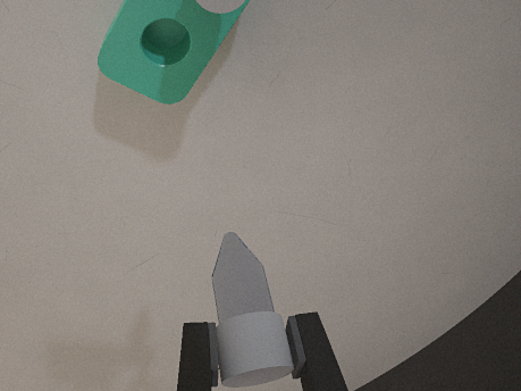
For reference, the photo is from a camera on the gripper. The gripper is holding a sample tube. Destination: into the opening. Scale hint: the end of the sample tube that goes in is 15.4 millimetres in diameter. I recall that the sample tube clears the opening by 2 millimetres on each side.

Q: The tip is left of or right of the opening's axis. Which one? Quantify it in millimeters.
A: 11 mm right

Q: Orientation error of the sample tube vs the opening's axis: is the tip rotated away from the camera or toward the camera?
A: toward

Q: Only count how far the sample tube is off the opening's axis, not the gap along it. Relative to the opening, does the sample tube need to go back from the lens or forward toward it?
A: Forward toward the lens, 41 mm.

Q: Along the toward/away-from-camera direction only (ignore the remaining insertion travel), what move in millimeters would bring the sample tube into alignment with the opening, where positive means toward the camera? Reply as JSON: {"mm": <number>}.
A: {"mm": 41}

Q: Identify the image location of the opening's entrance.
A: (165, 42)

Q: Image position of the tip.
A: (229, 235)

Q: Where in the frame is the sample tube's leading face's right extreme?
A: (236, 234)

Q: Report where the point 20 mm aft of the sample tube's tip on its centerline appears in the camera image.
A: (241, 292)

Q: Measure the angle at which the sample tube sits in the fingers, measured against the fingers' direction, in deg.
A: 15

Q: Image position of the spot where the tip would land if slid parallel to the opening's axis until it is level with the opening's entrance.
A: (206, 125)
